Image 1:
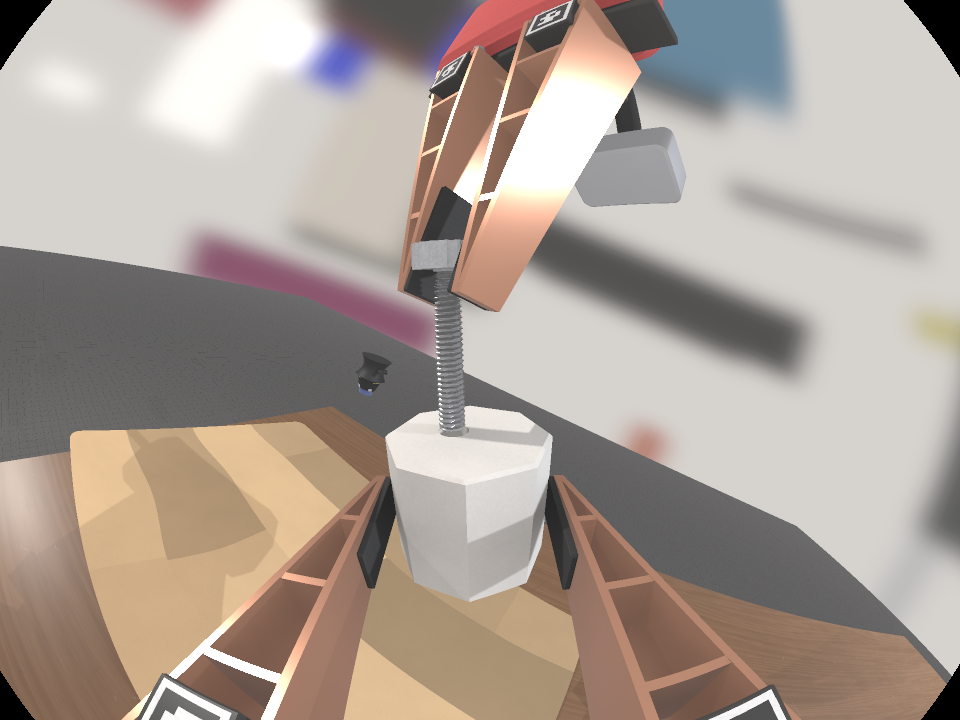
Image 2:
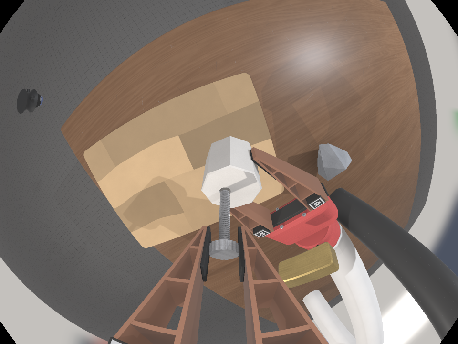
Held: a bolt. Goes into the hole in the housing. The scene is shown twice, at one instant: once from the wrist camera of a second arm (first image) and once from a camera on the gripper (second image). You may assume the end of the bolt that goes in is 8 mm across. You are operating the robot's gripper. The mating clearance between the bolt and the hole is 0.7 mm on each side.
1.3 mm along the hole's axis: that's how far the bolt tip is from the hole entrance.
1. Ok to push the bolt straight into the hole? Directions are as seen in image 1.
Yes. It's lined up and straight, so push it straight in.
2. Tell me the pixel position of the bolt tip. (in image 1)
(452, 427)
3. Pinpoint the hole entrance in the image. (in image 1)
(453, 430)
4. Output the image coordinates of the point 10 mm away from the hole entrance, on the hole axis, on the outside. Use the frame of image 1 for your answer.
(452, 399)
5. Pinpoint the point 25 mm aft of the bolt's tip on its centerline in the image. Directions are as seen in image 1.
(449, 345)
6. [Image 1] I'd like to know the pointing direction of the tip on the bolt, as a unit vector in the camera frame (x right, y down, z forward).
[0.01, 0.96, 0.27]
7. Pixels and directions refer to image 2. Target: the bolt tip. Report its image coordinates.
(225, 192)
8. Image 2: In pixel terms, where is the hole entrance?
(225, 191)
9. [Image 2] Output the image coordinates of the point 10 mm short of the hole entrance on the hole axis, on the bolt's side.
(224, 200)
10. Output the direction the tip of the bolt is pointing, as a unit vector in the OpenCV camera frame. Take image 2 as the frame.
[0.00, -0.68, 0.74]
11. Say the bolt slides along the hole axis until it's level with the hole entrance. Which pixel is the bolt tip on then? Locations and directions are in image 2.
(225, 191)
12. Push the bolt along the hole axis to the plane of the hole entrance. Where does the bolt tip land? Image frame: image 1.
(452, 430)
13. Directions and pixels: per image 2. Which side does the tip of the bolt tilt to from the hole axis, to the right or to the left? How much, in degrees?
0.1 degrees left
